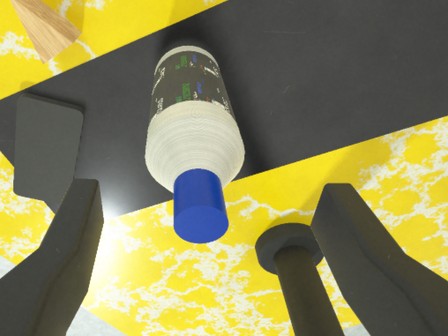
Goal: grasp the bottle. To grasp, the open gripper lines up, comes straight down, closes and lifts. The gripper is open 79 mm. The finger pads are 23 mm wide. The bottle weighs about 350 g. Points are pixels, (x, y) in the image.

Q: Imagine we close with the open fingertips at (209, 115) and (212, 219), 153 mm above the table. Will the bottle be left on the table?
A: No
